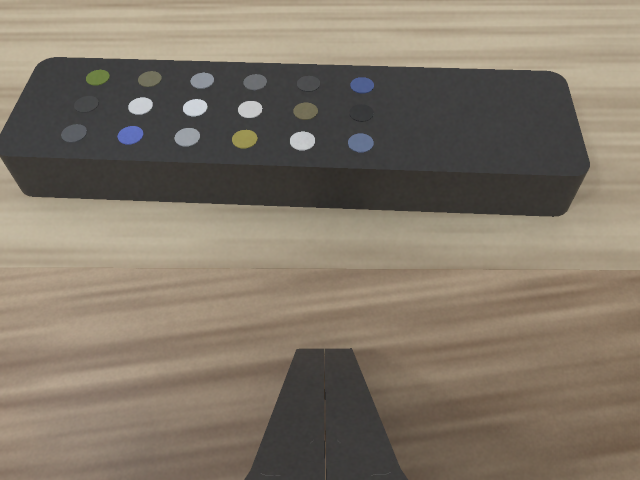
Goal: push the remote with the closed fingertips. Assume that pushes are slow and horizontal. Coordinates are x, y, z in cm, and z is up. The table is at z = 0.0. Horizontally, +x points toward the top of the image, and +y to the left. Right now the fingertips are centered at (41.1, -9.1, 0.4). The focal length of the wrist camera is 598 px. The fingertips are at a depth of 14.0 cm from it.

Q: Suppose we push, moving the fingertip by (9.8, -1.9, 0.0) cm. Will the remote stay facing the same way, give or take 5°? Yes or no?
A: No

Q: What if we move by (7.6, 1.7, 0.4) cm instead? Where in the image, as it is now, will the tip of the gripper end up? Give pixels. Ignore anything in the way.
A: (265, 123)
